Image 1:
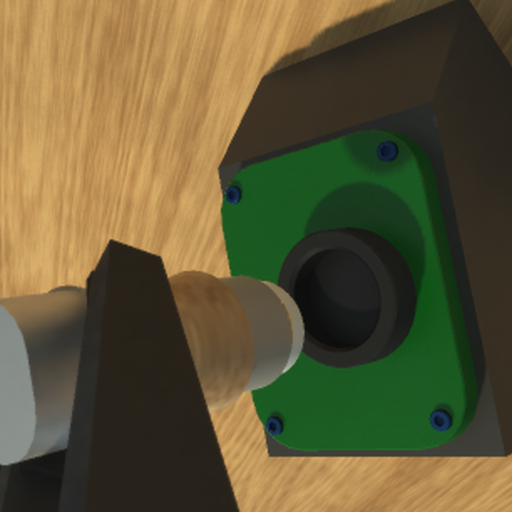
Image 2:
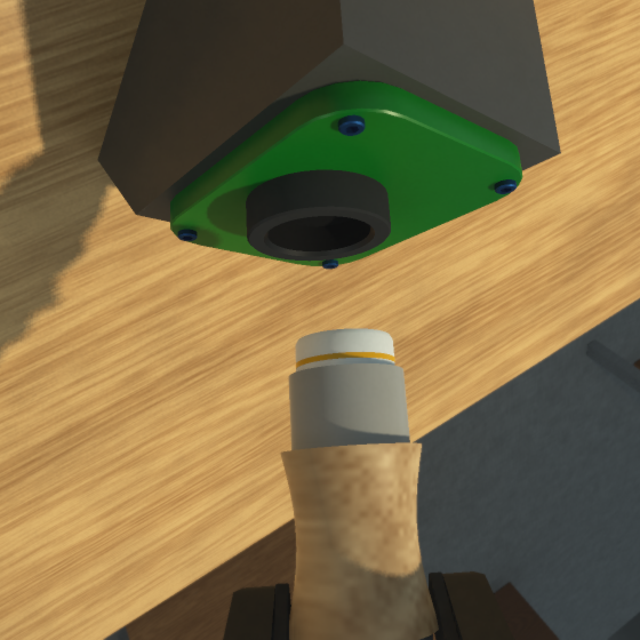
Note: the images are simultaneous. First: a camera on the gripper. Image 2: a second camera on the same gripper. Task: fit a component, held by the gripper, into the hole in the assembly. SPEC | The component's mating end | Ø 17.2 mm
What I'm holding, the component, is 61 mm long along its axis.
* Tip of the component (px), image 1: (265, 327)
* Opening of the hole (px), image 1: (332, 298)
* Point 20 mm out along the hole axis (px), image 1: (268, 309)
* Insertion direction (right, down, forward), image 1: [0.76, -0.05, 0.65]
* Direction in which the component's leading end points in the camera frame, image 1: [0.75, -0.05, 0.66]
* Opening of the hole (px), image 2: (319, 237)
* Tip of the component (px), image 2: (343, 339)
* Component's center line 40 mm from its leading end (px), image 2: (360, 585)
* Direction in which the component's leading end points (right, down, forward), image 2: [-0.06, -0.96, 0.28]
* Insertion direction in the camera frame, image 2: [-0.07, -0.96, 0.27]
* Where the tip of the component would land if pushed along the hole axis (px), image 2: (336, 233)
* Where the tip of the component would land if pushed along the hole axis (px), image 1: (329, 316)
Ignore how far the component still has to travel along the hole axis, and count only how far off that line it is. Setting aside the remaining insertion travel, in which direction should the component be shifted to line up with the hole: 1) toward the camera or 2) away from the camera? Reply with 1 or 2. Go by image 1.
1
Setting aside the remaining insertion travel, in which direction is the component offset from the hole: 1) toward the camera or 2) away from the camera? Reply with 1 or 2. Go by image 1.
2
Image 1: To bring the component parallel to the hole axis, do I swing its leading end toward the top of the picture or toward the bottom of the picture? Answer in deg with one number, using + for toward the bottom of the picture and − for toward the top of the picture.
0
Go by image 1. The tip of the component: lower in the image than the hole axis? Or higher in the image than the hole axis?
Lower
